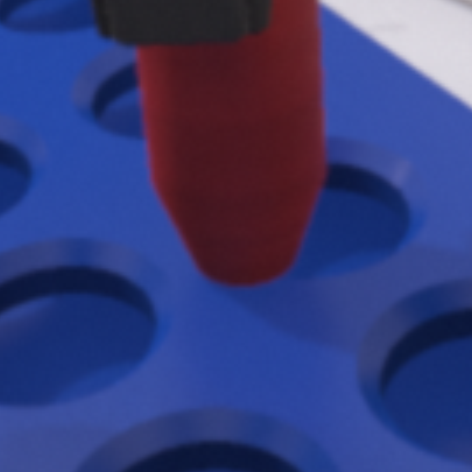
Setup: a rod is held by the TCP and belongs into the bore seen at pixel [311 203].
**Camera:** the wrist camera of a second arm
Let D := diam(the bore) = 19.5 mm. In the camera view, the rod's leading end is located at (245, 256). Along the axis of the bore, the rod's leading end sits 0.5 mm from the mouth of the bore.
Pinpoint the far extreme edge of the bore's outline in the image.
(304, 147)

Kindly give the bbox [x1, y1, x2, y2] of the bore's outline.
[213, 146, 410, 265]

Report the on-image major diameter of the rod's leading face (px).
102 px

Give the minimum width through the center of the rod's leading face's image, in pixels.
58 px

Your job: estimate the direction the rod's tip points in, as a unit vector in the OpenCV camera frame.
[0.07, 0.86, 0.51]

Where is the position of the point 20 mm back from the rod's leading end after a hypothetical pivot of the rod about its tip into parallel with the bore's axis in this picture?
(225, 76)

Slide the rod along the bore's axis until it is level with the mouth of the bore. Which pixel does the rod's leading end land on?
(245, 260)

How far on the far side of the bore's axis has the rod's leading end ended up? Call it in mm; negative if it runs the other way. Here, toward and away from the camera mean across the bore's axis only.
-8.0

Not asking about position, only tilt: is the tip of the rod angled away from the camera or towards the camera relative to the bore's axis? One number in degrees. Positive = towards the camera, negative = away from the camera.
3.8

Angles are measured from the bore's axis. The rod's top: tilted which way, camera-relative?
Away from the camera.

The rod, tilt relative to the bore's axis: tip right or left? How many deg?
Left, 1.4°

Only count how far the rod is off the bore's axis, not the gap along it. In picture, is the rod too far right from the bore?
No

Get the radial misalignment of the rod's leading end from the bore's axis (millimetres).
10.5 mm
